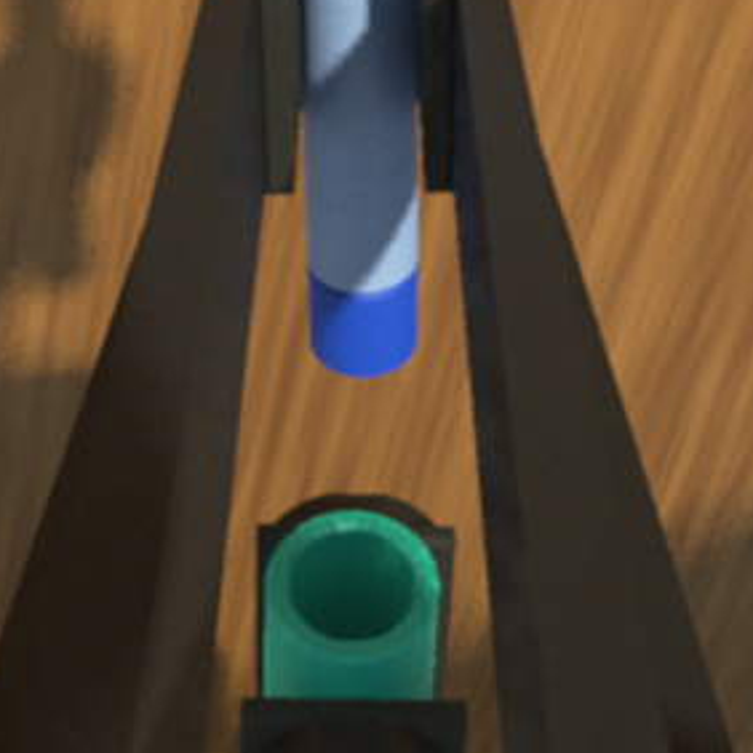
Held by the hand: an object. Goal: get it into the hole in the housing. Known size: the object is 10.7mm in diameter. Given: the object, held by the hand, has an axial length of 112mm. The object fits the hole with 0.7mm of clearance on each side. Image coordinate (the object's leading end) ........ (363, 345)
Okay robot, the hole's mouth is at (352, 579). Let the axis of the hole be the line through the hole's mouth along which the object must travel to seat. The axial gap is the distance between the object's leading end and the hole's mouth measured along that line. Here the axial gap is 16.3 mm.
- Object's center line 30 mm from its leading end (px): (360, 87)
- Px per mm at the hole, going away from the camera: 9.2
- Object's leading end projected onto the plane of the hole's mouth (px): (358, 467)

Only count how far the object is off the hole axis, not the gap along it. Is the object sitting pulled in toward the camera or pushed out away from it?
Pushed out away from the camera, 13 mm.

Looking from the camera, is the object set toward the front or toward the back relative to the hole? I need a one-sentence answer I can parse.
It is set toward the back.

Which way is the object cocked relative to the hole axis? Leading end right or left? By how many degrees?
Right, 3 degrees

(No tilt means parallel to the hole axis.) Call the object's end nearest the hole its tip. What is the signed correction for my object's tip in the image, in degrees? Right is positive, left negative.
-3°

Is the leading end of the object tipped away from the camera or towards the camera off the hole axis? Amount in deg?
0 degrees

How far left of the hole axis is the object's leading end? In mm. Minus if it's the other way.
0
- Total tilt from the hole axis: 3 degrees
